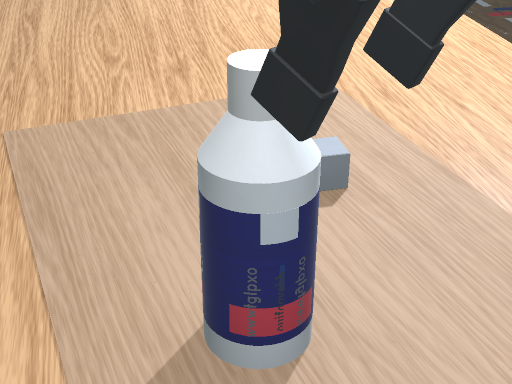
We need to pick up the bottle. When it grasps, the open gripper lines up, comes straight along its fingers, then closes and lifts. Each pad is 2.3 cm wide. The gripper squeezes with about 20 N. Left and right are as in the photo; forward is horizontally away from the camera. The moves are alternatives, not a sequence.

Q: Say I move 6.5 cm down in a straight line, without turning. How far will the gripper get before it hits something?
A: All the way

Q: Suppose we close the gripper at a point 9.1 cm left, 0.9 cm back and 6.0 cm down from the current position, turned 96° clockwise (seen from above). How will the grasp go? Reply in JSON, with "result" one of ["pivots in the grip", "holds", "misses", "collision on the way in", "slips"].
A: {"result": "misses"}

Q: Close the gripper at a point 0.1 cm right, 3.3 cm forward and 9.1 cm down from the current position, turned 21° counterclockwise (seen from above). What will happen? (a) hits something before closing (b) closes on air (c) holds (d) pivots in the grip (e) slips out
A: e

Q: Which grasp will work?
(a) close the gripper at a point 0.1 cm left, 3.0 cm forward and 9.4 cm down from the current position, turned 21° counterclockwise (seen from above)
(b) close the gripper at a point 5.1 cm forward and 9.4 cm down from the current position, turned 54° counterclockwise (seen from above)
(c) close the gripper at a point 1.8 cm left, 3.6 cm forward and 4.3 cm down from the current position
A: (c)

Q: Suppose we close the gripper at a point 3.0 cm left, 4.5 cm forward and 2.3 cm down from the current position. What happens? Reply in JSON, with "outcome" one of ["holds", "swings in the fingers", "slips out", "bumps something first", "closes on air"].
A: {"outcome": "holds"}

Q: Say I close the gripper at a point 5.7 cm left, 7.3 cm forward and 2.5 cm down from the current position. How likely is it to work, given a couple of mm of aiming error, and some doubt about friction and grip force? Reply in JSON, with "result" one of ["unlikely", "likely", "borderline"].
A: {"result": "unlikely"}

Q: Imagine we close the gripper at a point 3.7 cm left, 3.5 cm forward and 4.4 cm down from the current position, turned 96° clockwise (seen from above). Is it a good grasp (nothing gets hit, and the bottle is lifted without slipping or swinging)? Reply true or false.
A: true
